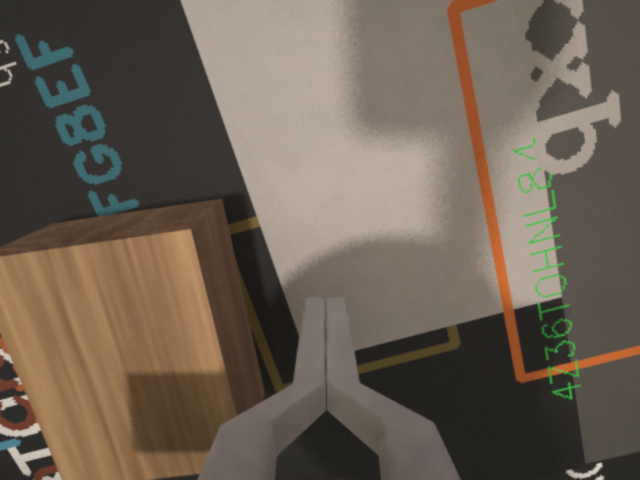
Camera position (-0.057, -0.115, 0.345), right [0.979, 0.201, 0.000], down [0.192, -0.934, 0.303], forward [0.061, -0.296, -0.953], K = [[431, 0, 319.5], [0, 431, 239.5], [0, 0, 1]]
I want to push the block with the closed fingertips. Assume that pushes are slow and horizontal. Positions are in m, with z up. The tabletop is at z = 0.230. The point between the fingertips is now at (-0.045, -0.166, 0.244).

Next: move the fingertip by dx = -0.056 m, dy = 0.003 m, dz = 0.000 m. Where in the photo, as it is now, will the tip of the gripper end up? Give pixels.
(110, 262)

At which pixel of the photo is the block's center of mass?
(146, 339)

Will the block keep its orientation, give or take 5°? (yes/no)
no
